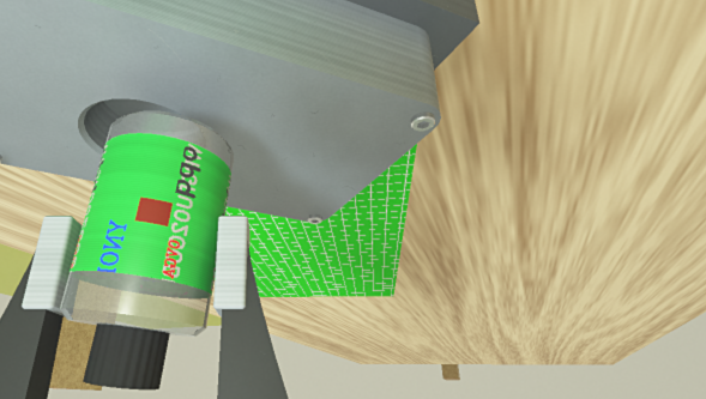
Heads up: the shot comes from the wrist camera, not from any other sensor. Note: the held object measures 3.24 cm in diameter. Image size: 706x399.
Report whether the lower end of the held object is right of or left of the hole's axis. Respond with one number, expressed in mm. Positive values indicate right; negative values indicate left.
+7.6
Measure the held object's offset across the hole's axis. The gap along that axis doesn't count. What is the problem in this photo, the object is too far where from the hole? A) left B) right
B
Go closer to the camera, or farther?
Farther.
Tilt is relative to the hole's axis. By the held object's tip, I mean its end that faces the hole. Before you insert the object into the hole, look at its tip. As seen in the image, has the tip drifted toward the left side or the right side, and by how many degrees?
The right side, 2 degrees
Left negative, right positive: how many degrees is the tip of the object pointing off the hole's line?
2°
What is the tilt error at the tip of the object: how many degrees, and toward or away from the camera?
6° toward the camera
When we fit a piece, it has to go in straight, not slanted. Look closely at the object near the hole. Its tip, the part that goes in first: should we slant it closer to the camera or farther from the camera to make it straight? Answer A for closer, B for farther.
B
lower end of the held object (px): (174, 141)
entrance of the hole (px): (146, 141)
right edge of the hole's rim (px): (204, 154)
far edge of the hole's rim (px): (142, 169)
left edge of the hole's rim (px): (83, 127)
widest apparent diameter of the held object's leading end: 111 px
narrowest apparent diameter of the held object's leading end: 48 px
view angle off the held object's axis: 63°
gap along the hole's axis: 7.7 mm
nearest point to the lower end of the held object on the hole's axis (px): (141, 163)
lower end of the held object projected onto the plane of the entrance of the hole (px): (179, 118)
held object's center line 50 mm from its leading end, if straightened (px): (141, 333)
